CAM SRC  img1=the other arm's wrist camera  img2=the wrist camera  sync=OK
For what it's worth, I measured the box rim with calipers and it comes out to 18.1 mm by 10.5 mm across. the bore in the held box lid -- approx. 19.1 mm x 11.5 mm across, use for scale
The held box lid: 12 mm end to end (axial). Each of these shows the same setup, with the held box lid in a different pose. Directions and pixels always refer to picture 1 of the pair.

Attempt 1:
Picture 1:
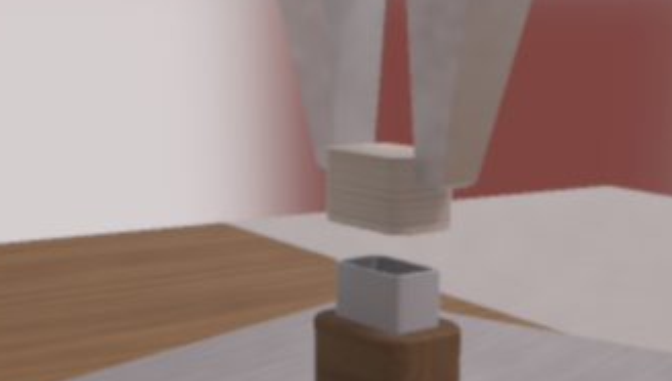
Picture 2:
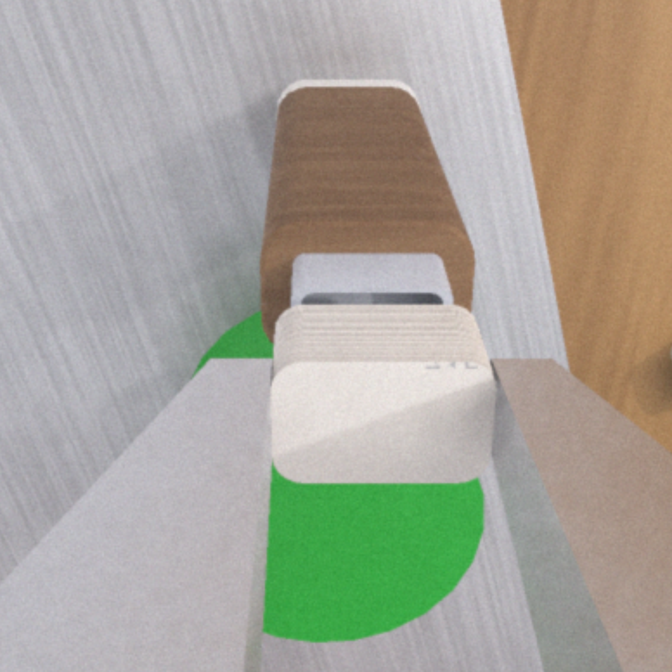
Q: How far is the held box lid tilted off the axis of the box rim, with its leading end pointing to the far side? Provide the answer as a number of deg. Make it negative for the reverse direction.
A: 0.0
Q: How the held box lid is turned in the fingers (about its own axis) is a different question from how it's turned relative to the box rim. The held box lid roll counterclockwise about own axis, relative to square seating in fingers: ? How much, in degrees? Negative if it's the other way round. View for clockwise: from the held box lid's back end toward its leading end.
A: 0.0
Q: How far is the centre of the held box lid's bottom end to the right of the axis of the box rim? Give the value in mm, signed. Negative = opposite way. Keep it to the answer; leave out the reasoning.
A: 0
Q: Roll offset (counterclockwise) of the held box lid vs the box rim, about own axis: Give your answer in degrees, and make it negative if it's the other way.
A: 0.0

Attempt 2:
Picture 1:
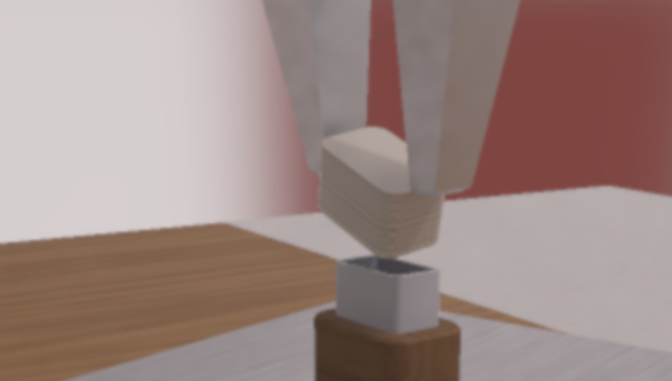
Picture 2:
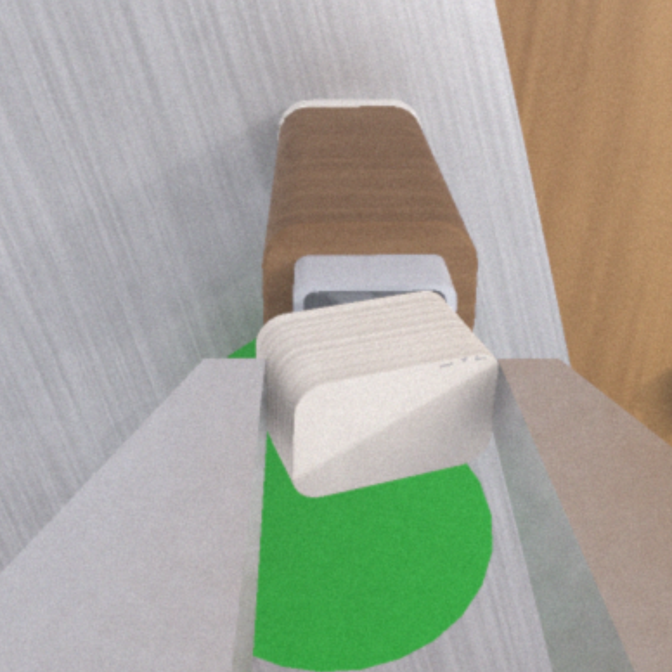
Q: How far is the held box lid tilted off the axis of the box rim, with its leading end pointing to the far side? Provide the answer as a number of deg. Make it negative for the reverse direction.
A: 21.1
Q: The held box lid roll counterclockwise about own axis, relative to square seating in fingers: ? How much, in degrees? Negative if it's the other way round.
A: -1.6
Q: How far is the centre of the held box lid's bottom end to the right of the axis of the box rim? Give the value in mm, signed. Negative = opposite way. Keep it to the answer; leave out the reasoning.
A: -2
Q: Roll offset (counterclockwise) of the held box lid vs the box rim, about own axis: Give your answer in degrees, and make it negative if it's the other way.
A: -0.6

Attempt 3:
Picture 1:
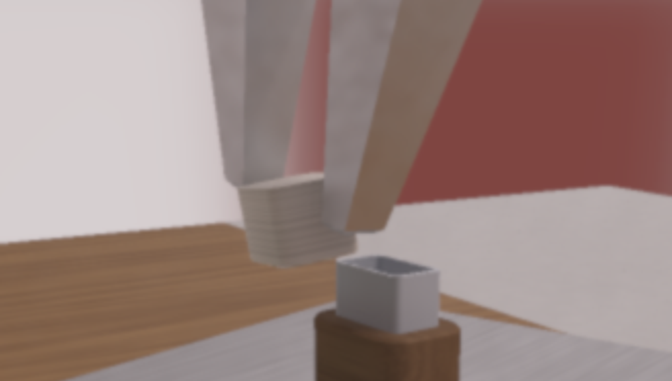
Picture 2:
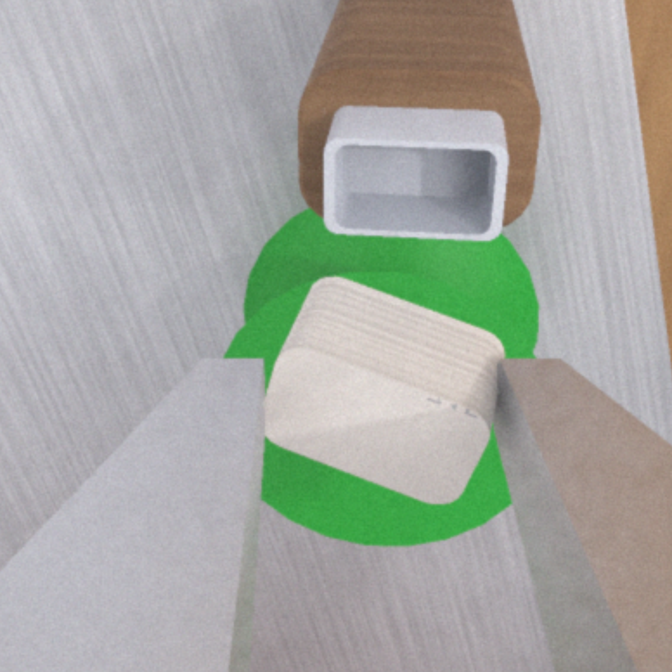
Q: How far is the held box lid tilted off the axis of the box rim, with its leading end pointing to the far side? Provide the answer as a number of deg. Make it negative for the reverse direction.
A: -3.7
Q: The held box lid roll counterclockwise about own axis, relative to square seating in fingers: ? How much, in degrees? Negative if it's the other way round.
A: -13.9
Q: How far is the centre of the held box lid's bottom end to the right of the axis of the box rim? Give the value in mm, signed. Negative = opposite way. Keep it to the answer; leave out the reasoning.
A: -14
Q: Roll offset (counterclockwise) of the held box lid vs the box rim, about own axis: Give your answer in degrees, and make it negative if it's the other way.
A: -15.3

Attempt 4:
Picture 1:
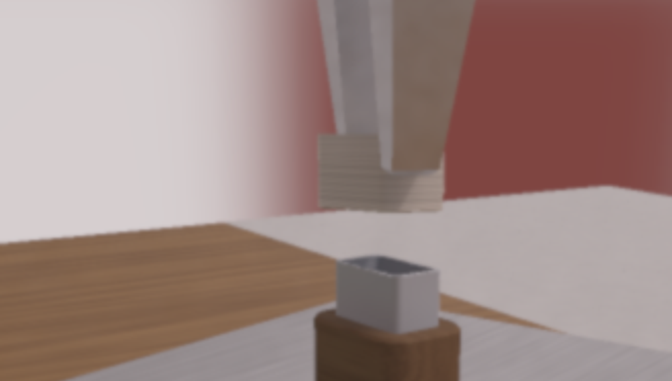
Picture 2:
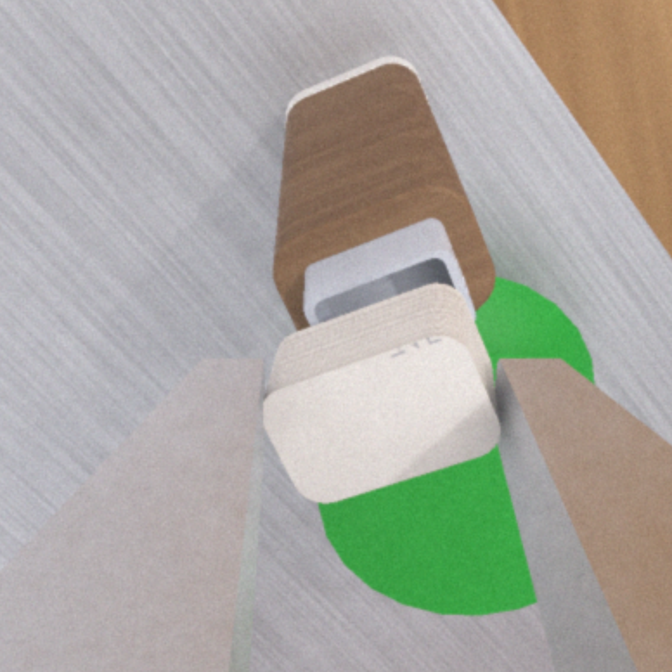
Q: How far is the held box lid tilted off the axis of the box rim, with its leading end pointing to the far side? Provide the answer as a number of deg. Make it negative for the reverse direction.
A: -5.8
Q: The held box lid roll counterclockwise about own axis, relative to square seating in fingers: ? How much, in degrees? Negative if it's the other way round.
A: 24.1
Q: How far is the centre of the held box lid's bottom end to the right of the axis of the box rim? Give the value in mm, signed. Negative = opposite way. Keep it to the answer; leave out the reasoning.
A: -1
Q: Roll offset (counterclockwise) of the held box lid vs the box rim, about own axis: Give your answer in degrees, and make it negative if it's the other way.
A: 1.1
